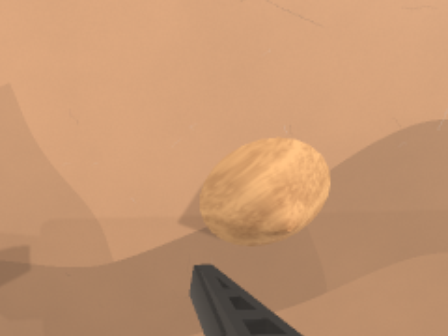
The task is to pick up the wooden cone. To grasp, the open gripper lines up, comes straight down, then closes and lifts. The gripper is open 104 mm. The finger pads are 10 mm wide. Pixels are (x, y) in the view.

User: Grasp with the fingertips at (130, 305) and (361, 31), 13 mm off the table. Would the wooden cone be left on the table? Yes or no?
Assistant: Yes
